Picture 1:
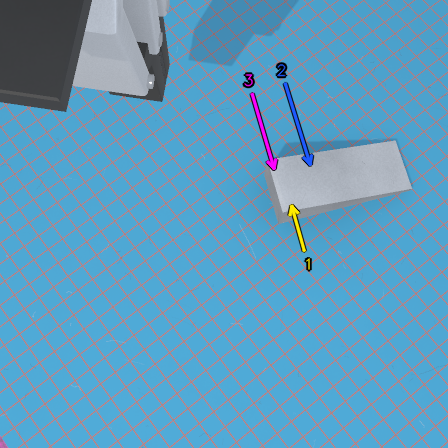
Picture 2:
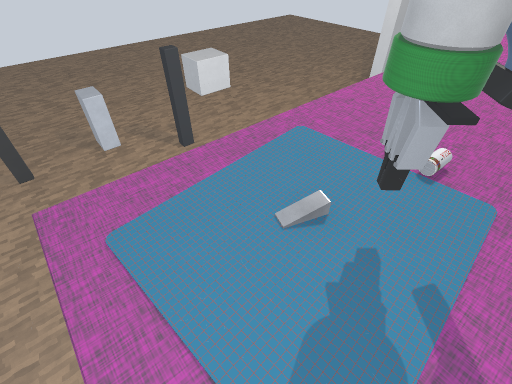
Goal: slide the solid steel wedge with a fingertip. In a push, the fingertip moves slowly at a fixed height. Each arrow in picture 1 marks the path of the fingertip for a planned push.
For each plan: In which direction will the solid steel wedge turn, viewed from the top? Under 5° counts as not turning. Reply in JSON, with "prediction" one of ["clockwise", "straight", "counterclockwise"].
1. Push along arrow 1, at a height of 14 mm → {"prediction": "clockwise"}
